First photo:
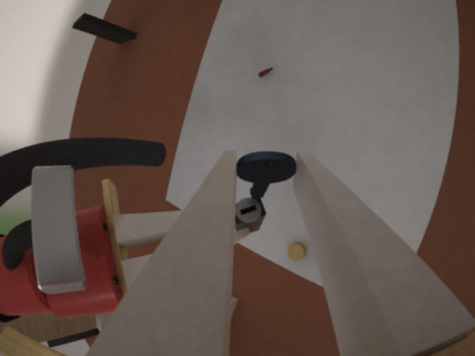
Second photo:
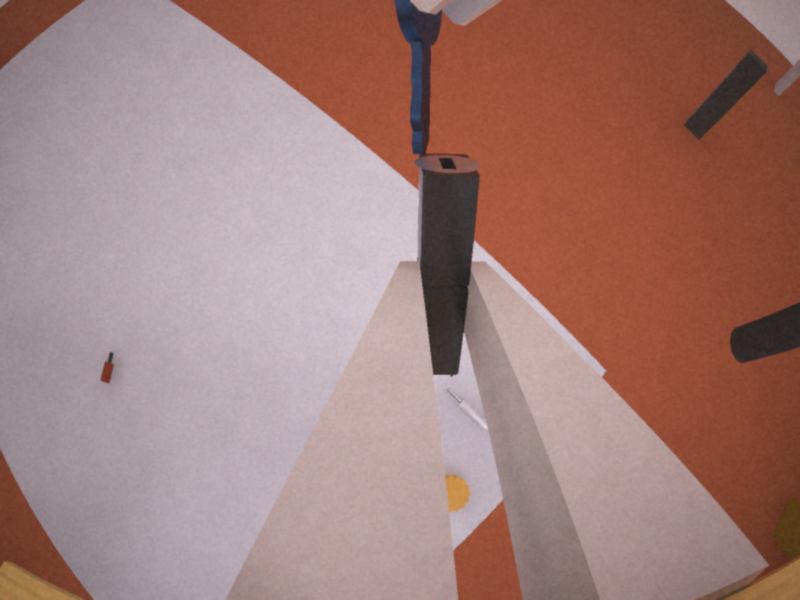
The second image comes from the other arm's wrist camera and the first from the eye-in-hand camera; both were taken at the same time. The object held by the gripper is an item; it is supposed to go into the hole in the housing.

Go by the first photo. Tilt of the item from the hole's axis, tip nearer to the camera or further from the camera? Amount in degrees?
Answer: nearer, 2 degrees
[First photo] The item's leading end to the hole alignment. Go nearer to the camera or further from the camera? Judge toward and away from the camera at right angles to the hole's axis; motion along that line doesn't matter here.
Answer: nearer
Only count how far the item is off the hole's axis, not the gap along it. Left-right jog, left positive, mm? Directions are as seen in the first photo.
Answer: 2.2 mm
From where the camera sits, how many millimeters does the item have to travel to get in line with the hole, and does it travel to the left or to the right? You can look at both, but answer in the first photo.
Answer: 2.2 mm, to the left
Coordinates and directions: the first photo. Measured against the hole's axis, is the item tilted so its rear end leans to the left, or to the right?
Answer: right
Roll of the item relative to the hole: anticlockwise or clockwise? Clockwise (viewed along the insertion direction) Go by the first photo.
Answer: clockwise
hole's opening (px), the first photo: (248, 210)
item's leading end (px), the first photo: (254, 196)
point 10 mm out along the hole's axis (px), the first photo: (248, 205)
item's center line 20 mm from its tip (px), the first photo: (259, 184)
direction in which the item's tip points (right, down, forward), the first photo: [-0.07, 0.38, 0.92]
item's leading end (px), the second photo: (419, 153)
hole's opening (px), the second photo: (447, 163)
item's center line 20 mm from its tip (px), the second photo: (420, 67)
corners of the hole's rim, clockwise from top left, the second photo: (438, 157), (451, 158), (456, 169), (442, 169)
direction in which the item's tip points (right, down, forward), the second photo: [0.00, 0.86, 0.50]
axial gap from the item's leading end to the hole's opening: 0.7 mm
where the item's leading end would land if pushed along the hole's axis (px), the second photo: (419, 156)
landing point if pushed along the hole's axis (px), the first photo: (254, 197)
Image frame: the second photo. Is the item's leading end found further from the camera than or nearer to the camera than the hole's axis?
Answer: further
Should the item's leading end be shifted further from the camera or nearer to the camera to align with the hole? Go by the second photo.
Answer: nearer
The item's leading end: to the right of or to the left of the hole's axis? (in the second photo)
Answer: left
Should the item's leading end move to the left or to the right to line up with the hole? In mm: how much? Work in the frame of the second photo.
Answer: right, 6.3 mm
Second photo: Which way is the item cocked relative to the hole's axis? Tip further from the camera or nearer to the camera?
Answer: nearer
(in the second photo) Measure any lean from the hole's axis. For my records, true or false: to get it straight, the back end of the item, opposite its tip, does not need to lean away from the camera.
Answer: True
